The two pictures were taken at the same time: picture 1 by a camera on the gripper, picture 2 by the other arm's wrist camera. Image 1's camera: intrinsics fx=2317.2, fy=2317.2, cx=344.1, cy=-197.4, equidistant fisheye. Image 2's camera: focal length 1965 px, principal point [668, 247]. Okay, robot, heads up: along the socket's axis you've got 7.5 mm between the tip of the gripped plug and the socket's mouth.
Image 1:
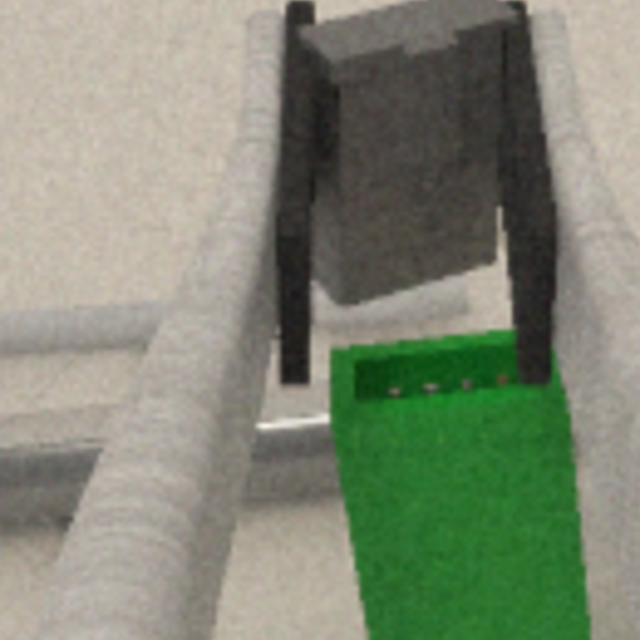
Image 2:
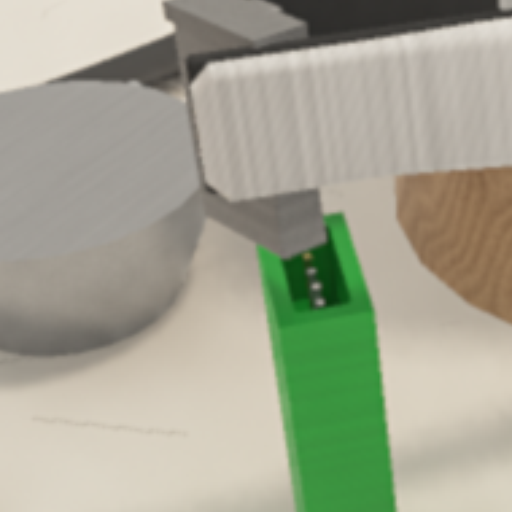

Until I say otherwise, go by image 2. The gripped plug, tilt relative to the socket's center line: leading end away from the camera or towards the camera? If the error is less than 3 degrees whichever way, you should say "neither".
Towards
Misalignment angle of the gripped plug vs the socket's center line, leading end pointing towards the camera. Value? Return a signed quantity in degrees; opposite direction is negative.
7
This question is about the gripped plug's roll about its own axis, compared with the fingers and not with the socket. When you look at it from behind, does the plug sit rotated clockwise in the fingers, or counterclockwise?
counterclockwise
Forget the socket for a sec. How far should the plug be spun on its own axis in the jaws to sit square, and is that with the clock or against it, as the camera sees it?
27 degrees with the clock
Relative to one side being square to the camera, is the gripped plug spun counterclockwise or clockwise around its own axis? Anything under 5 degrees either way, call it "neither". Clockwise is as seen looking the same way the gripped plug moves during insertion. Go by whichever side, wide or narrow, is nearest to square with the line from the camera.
Counterclockwise
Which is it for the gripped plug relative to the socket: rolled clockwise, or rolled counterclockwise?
Counterclockwise
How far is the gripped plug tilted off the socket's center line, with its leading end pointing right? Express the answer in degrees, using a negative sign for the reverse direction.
0
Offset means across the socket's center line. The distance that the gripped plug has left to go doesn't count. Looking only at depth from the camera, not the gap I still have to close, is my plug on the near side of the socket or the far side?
It's on the near side.
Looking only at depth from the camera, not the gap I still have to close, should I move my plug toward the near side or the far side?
Toward the far side.
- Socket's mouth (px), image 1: [446, 371]
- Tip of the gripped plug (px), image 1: [405, 271]
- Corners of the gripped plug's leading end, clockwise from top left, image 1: [309, 277], [467, 232], [500, 264], [339, 312]
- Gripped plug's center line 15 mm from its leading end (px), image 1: [407, 117]
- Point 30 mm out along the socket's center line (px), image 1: [404, 61]
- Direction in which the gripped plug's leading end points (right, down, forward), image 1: [0.00, 0.92, 0.40]
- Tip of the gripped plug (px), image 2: [264, 229]
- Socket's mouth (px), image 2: [312, 267]
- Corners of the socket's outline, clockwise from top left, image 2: [273, 233], [328, 223], [352, 303], [294, 313]
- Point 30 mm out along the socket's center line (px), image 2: [279, 18]
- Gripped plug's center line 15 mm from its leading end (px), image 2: [244, 95]
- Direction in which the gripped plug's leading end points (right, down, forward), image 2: [0.04, 0.89, 0.46]
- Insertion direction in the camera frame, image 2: [0.00, 0.82, 0.57]
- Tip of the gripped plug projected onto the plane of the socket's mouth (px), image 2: [273, 287]
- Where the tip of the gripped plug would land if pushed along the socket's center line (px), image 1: [415, 342]
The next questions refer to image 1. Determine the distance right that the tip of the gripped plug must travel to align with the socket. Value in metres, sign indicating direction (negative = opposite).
0.0022
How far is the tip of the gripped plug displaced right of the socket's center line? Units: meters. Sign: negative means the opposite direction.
-0.0022
